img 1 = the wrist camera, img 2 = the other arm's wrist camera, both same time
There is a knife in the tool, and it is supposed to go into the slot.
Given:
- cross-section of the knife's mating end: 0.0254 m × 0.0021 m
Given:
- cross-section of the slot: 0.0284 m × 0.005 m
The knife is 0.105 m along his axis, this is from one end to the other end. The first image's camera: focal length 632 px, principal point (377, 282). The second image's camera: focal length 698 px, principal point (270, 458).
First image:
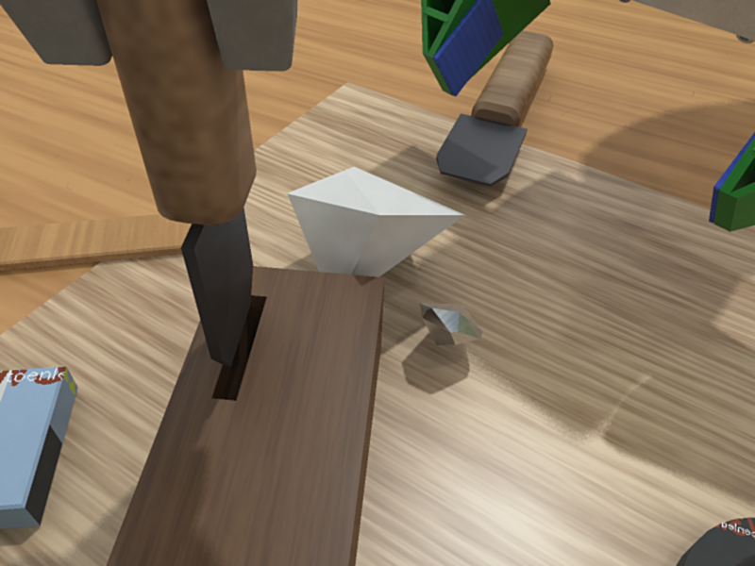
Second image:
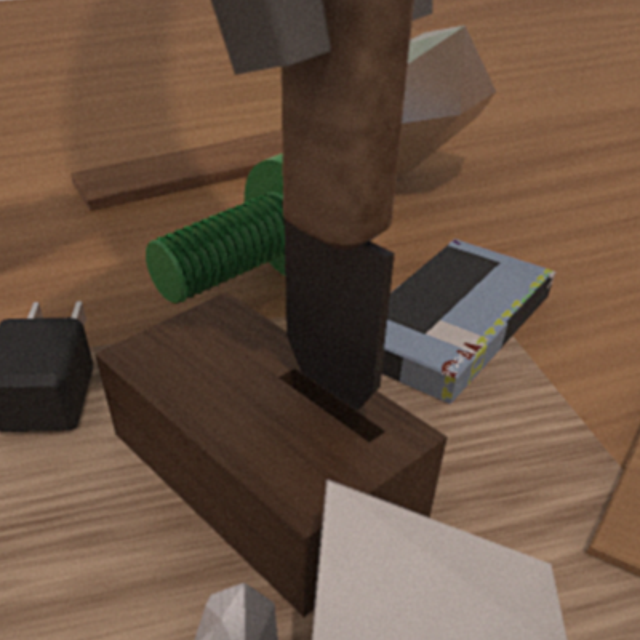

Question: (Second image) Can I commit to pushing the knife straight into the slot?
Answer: Yes. It's lined up and straight, so push it straight in.
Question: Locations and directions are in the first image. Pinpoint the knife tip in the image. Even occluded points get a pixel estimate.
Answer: (238, 333)
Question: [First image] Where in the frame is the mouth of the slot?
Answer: (241, 343)
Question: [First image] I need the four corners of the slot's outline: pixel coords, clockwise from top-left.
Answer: (245, 294), (267, 296), (236, 400), (211, 398)
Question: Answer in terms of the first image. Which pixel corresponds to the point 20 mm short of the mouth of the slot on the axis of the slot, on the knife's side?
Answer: (227, 279)
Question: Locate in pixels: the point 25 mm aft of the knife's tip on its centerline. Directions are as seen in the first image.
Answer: (220, 247)
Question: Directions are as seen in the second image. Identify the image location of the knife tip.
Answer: (330, 389)
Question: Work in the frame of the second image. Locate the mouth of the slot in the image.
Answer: (329, 403)
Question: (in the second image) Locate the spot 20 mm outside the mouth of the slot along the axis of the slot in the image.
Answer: (333, 326)
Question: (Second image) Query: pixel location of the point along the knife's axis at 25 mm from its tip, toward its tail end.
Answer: (334, 286)
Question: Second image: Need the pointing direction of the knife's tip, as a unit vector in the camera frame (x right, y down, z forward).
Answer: [0.03, 0.70, 0.71]
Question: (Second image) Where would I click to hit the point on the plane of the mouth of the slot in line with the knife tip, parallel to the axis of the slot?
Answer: (329, 403)
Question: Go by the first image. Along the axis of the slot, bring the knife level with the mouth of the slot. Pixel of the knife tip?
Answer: (241, 344)
